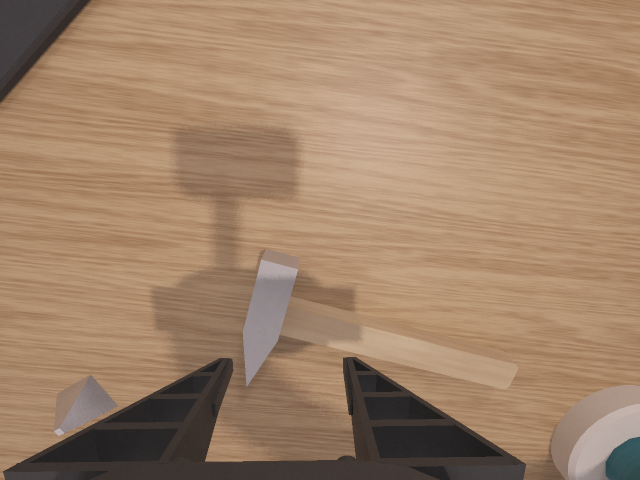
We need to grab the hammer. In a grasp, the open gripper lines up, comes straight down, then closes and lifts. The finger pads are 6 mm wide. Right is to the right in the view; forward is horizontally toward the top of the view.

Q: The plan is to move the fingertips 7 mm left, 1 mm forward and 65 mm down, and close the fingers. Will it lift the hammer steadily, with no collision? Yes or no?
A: Yes

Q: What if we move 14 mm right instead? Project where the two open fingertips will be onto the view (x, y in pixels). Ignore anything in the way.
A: (269, 363) and (378, 362)

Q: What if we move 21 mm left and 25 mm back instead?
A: (187, 416) and (292, 415)

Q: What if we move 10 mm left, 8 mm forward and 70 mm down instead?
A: (241, 281) and (315, 280)

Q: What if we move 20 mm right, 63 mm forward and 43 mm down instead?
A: (287, 193) and (379, 193)

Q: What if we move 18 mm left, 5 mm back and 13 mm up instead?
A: (177, 397) and (297, 396)

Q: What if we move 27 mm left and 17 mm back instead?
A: (169, 401) and (276, 400)

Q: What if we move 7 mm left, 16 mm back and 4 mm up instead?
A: (214, 404) and (324, 403)
